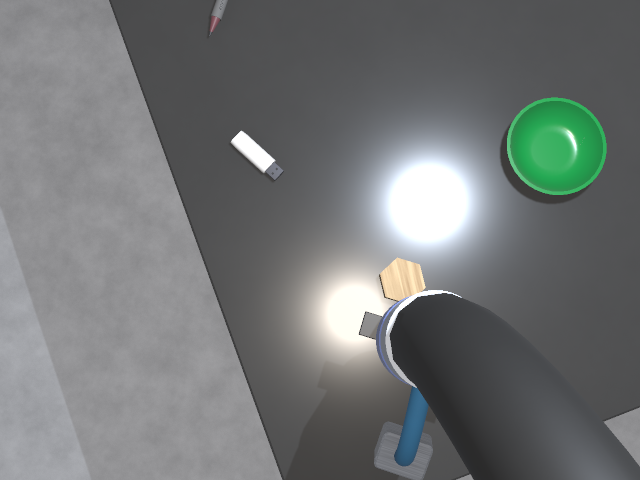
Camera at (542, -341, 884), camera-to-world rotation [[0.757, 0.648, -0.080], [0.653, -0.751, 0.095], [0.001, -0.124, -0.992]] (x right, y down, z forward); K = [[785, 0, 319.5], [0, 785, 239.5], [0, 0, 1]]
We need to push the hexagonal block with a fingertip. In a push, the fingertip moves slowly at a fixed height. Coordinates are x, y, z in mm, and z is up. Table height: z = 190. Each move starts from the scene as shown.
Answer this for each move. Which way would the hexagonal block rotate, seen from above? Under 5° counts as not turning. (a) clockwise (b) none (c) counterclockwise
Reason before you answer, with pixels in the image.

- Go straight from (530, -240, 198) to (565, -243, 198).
Center of mass: (401, 281)
Path: (383, 242) to (411, 271)
Looking along the push, its line passes 12 mm left of the center of mass.
Pushing on the left turns it clockwise.
Answer: a

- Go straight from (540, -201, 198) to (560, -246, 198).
Center of mass: (401, 281)
Path: (420, 215) to (404, 269)
Looking along the push, its line passes 1 mm right of the center of mass.
That leaves almost no lever to turn it.
Answer: b

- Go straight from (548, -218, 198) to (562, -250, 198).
Center of mass: (401, 281)
Path: (414, 236) to (403, 274)
The line of the push goes through the center of mass.
That leaves almost no lever to turn it.
Answer: b
